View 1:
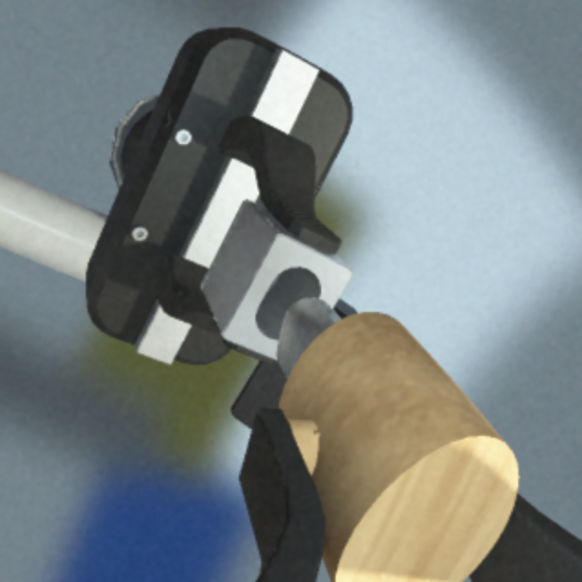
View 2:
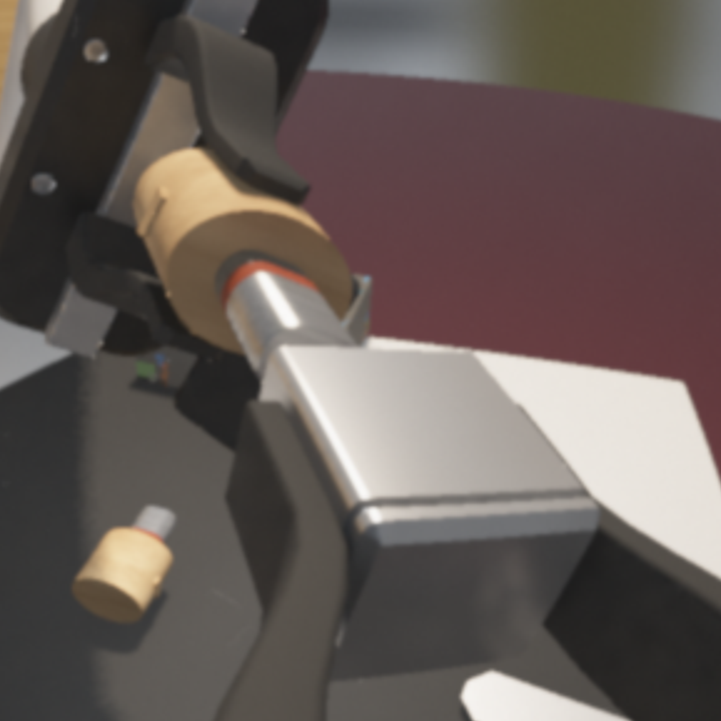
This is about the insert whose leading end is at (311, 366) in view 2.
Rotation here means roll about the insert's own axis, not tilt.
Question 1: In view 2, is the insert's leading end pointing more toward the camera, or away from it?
Toward
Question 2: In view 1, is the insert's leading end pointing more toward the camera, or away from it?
Away
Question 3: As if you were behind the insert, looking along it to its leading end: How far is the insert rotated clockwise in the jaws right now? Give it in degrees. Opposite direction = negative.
0
